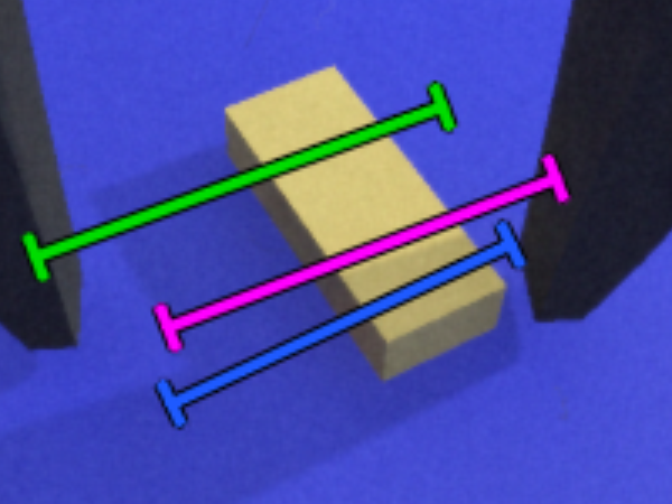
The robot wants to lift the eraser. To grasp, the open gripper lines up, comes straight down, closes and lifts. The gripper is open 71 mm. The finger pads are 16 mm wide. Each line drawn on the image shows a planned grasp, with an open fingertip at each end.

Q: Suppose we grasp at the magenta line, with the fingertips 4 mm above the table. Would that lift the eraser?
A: Yes
